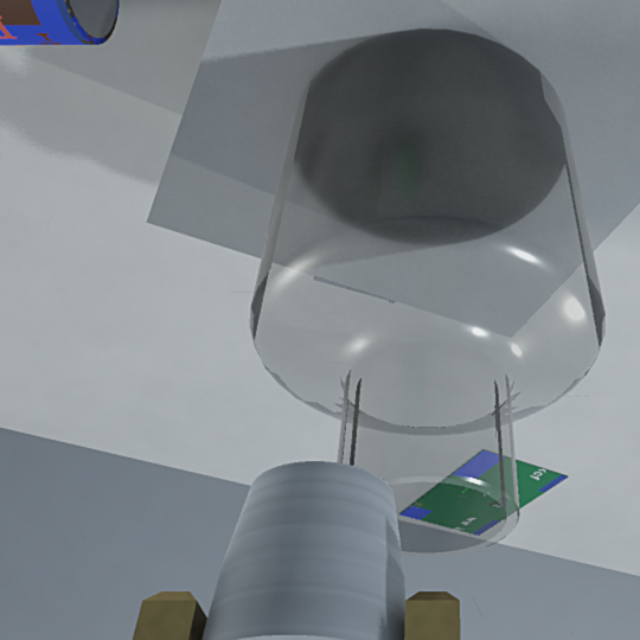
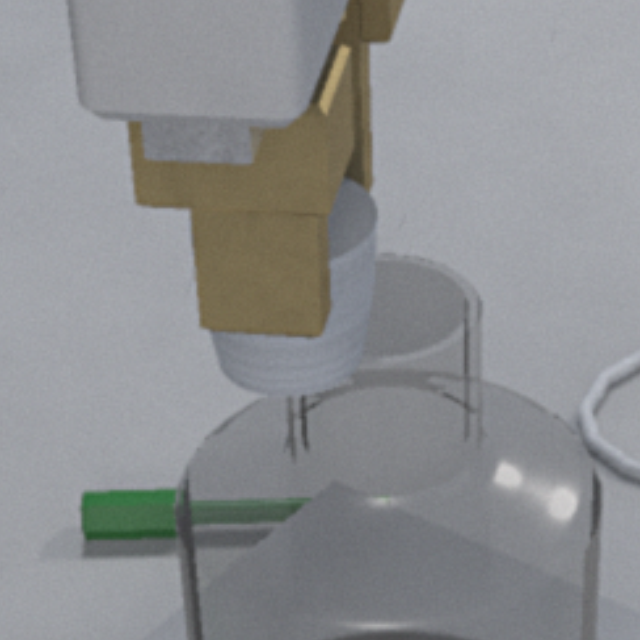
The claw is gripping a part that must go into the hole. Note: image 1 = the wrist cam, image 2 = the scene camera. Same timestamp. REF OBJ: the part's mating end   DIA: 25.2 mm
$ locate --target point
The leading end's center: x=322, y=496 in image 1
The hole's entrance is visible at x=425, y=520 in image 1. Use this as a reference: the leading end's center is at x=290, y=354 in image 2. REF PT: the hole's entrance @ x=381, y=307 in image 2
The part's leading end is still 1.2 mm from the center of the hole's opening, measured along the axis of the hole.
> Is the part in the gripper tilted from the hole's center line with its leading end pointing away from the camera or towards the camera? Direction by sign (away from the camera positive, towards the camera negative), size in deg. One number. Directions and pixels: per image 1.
0.0
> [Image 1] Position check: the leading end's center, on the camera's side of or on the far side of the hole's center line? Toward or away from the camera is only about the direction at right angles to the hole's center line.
camera's side
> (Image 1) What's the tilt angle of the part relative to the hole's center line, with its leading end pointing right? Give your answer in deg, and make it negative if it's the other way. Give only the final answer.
0.0
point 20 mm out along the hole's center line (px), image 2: x=378, y=190
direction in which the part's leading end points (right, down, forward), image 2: [0.08, 0.73, 0.68]
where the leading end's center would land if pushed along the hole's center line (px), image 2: x=291, y=361
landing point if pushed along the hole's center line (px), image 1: x=323, y=488
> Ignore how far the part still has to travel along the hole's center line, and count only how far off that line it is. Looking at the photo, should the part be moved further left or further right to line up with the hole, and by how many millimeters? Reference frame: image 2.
Further right, 13.7 mm
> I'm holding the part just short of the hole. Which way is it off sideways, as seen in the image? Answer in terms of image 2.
Left.
